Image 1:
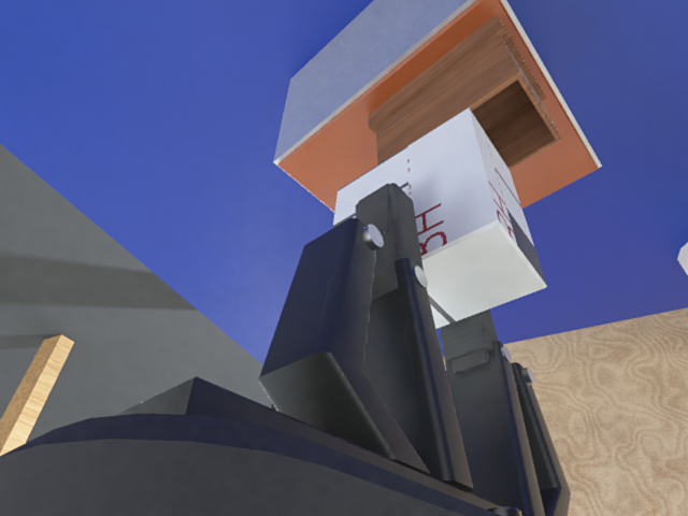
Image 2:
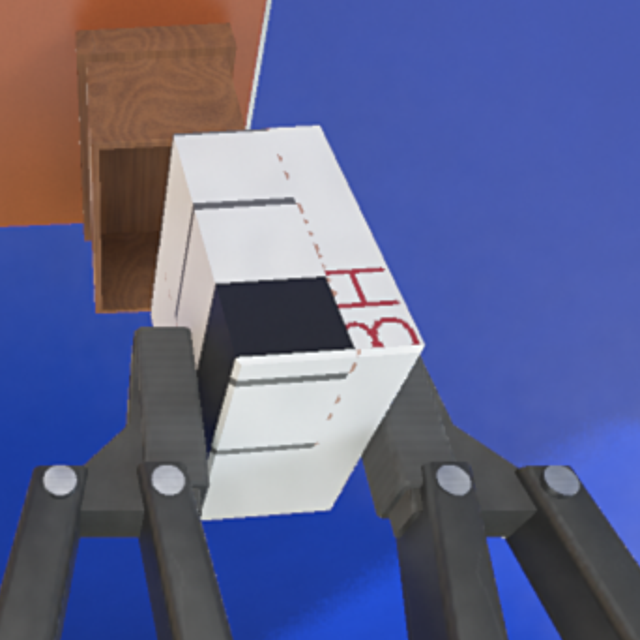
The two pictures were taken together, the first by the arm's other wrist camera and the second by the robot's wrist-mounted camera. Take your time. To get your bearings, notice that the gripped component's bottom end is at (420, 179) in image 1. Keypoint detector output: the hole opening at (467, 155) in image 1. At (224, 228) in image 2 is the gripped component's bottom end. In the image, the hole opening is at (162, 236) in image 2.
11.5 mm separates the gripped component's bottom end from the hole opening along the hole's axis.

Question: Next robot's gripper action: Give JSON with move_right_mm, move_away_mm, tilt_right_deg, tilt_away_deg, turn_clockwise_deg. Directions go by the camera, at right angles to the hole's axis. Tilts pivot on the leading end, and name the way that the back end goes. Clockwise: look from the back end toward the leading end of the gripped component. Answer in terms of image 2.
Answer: {"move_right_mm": -12.7, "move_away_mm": 10.8, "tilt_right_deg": -4, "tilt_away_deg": 0, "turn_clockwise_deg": -2}
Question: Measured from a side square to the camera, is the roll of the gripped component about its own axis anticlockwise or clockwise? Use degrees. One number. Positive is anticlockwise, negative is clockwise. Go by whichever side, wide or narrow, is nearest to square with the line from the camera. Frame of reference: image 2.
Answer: -21
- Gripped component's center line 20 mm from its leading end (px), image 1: (423, 219)
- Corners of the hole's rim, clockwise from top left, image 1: (384, 170), (517, 79), (555, 139), (428, 214)
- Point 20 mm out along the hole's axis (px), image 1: (478, 194)
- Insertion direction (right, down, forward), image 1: [0.02, -0.74, 0.67]
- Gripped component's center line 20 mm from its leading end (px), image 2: (248, 306)
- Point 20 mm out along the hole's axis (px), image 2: (171, 307)
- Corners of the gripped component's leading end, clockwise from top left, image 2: (176, 134), (313, 126), (262, 302), (153, 309)
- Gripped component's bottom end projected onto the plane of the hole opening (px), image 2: (216, 188)
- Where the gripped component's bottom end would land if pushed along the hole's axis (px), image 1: (416, 157)
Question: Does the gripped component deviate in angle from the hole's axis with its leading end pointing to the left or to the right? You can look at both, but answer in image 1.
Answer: Right
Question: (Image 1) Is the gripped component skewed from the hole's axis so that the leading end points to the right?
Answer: Yes
